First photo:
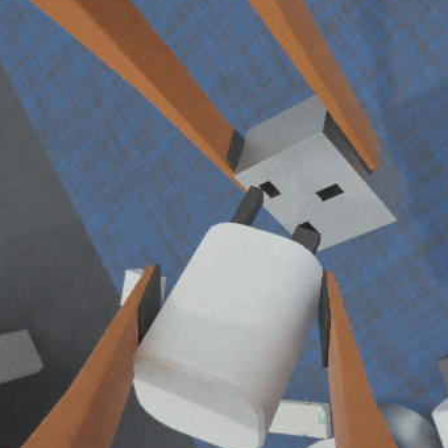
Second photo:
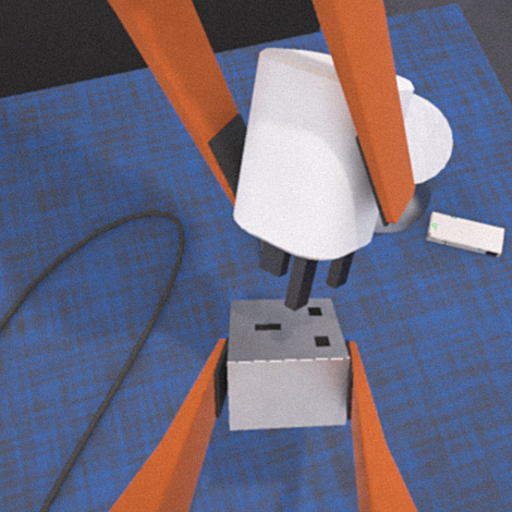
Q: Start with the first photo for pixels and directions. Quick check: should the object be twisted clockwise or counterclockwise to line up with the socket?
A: counterclockwise
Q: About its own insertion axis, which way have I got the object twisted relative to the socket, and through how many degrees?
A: Clockwise, through 40 degrees.
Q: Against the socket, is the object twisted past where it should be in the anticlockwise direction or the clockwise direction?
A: clockwise
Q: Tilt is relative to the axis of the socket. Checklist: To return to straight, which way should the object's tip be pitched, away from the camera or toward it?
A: The tip should be pitched 3° away from the camera.
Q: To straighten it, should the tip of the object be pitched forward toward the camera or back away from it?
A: The tip should be pitched back away from the camera.
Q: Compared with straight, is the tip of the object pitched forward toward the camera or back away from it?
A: The tip is pitched forward toward the camera.
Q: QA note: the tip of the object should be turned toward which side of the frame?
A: Left
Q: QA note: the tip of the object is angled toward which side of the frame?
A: Right
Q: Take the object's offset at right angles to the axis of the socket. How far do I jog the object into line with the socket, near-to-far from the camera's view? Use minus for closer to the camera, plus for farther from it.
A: +7.2 mm
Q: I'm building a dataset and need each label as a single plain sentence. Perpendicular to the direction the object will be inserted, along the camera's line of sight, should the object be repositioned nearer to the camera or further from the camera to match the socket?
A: It should be repositioned further from the camera.
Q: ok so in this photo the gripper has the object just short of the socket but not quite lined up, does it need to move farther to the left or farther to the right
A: farther to the right
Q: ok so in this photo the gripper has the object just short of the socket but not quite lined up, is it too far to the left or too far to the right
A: too far to the left
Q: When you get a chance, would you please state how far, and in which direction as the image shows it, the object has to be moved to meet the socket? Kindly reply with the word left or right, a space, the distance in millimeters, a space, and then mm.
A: right 6.4 mm
